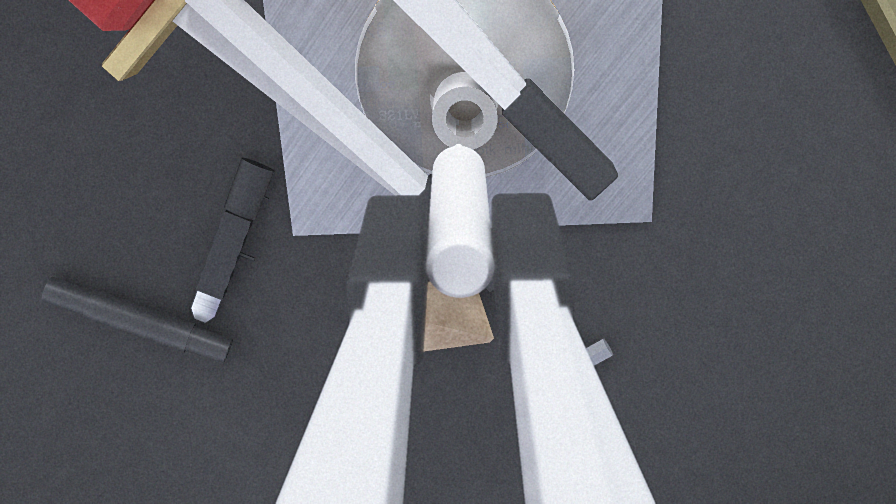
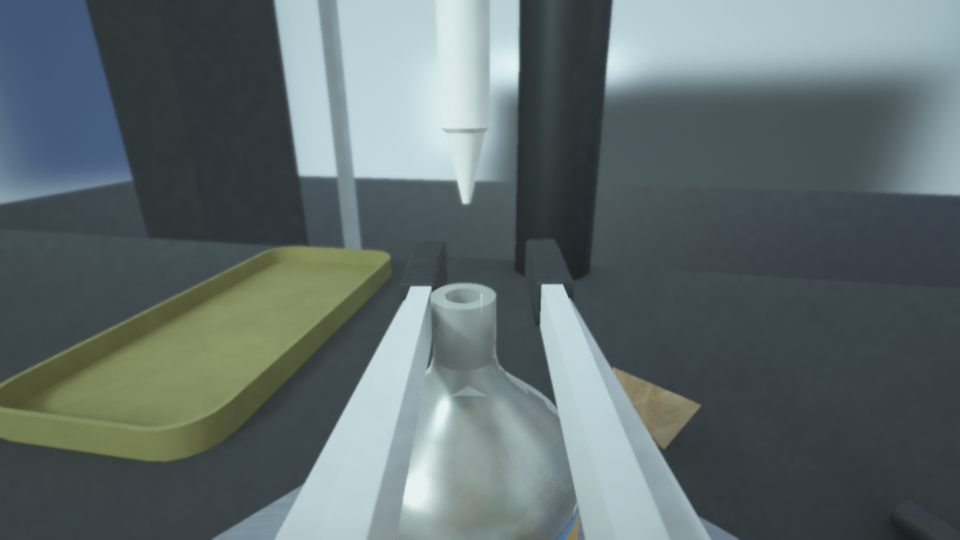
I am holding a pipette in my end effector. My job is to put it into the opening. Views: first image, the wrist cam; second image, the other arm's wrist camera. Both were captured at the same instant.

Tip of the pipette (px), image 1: (458, 147)
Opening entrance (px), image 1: (464, 118)
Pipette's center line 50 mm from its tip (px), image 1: (459, 236)
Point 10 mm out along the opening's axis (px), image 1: (464, 130)
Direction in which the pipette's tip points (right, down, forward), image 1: [0.01, -0.40, 0.92]
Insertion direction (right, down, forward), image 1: [0.01, -0.40, 0.92]
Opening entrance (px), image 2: (463, 295)
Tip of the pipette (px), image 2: (466, 202)
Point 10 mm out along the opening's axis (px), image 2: (462, 256)
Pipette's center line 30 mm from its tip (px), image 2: (463, 53)
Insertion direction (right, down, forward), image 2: [0.00, 0.94, 0.35]
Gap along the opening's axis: 22.8 mm
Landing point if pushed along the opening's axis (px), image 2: (467, 297)
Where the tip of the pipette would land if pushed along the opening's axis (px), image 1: (458, 119)
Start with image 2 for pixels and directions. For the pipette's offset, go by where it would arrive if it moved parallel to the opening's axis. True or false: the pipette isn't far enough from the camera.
True
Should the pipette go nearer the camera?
No
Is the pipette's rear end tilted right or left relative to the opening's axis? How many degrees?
0°
